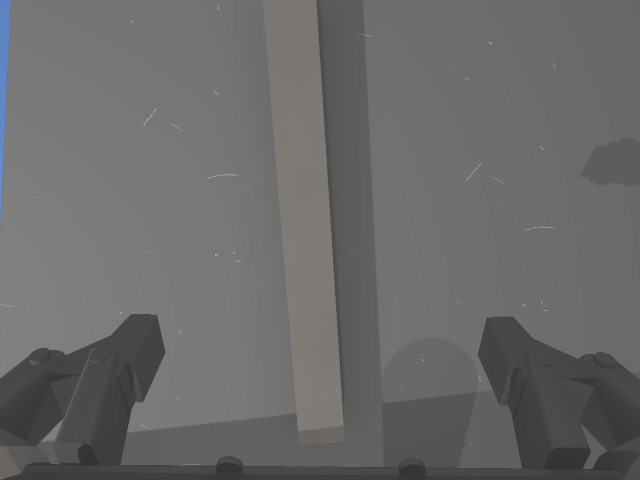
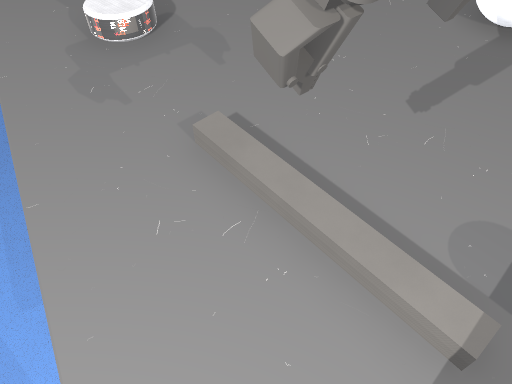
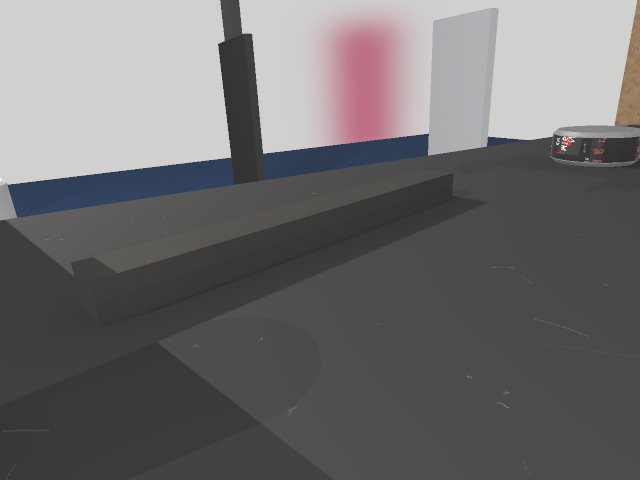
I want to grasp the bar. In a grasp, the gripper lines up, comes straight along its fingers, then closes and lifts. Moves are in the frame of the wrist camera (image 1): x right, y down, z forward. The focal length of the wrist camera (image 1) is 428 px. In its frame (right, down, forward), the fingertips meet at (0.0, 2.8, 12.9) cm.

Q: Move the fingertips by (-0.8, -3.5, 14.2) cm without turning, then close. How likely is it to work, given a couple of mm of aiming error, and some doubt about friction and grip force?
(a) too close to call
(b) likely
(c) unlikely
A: b

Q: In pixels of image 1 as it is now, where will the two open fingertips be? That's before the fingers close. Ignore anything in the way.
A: (231, 229) and (383, 230)

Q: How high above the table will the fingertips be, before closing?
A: 1.0 cm

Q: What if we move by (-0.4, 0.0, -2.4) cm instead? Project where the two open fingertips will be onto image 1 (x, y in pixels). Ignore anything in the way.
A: (109, 355) and (504, 358)

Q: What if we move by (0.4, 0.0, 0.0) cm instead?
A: (174, 333) and (494, 335)

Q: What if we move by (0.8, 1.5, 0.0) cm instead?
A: (189, 383) and (508, 386)

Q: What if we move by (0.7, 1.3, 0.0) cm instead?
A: (185, 375) and (504, 377)

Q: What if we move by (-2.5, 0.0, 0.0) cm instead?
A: (78, 333) and (397, 335)

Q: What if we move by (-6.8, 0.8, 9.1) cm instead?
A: (93, 310) and (281, 312)

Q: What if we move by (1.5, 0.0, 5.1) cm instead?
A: (241, 307) and (470, 308)
